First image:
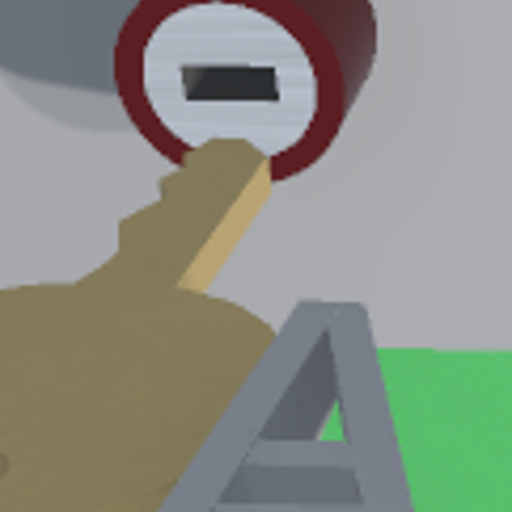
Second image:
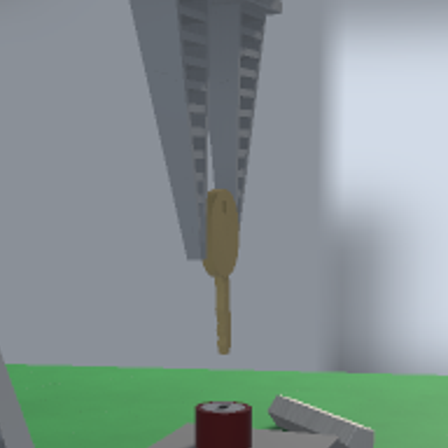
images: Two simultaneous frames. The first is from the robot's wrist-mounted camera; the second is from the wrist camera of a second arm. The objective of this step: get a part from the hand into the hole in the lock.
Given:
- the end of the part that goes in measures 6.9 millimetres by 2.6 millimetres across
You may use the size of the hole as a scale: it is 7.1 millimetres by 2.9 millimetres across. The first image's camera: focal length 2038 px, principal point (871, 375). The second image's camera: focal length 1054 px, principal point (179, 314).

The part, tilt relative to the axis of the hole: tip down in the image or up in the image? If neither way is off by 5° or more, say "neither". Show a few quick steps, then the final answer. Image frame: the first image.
Tip at (231, 155)
30 mm back along its center line: (75, 364)
If it were straight, that would be at (91, 380)
The difference has a component of 15.7 px up in the image
At about 15.67 px/mm, that's 15.7 / 15.67 = 1.0 mm
Its rear end leans asin(1.0 / 30) = 2° that way, so its tip points down in the image
Answer: neither

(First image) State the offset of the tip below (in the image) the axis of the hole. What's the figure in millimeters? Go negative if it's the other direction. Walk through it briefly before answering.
Tip at (231, 155), hole at (230, 83)
Gap along the axis ≈ 15.6 mm
Pushed straight in, it lands at (285, 68)
Its miss has a component of 14.4 px up in the image
Scale that way ≈ 12.49 px/mm
Offset = 14.4 / 12.49 = 1.2 mm
Answer: -1.2

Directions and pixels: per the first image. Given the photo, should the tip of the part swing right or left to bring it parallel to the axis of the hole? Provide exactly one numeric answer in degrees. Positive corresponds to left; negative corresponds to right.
1
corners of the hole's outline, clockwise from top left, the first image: (179, 64), (274, 66), (279, 101), (185, 100)
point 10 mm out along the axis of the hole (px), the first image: (193, 137)
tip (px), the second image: (224, 353)
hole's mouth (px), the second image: (223, 407)
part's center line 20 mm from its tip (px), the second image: (221, 287)
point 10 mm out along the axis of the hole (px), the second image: (223, 374)
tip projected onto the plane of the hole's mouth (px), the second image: (223, 403)

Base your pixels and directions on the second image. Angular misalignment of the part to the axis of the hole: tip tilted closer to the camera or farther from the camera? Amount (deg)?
1° farther
